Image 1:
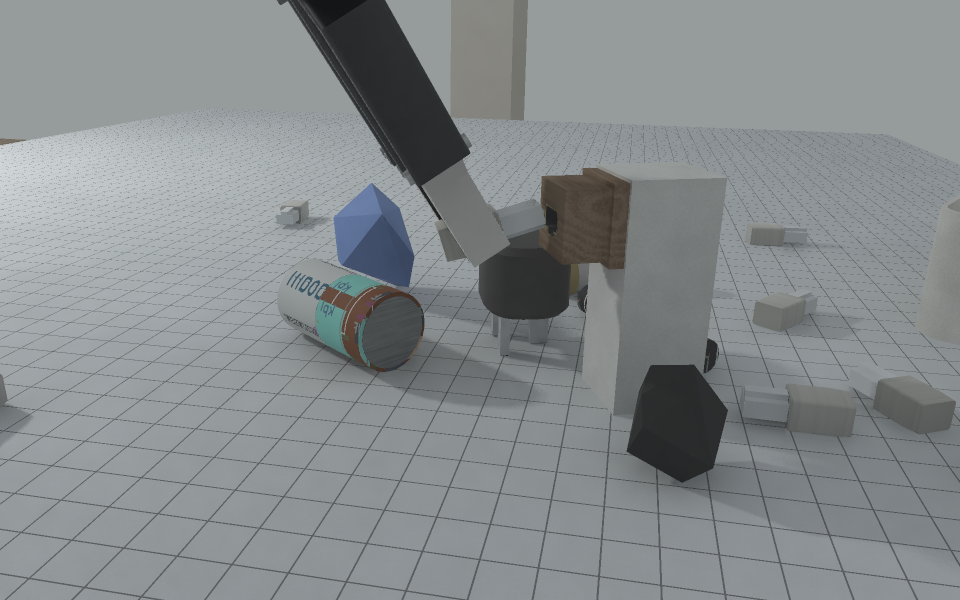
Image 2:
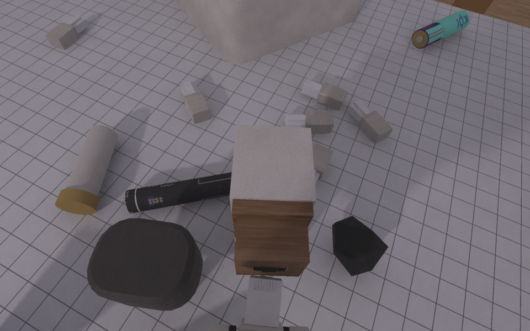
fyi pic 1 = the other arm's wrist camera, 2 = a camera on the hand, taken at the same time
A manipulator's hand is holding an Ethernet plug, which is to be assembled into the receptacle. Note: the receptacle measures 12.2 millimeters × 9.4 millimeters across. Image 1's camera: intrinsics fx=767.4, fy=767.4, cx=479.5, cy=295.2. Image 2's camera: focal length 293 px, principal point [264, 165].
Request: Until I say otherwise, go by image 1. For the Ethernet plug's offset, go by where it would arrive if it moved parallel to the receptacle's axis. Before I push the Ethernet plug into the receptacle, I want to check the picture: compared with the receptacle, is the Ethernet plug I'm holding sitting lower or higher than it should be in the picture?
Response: higher

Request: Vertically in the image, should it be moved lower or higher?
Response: Lower

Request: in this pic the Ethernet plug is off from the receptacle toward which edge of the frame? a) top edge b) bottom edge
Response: a

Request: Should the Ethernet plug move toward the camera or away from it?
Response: toward

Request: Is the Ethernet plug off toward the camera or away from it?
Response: away

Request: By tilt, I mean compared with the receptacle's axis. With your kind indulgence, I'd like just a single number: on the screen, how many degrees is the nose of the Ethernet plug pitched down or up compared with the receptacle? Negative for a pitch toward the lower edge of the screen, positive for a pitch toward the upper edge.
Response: +15°

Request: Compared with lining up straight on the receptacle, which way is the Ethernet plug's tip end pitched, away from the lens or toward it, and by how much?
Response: Toward the lens, 8°
